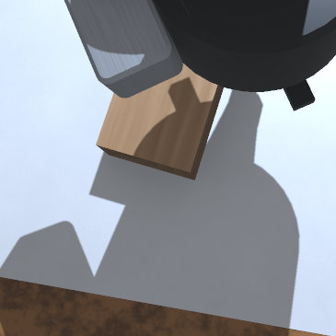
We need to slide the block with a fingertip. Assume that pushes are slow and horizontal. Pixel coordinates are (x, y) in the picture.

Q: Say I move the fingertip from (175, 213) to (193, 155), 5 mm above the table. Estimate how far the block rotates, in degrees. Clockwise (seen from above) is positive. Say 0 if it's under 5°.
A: -19
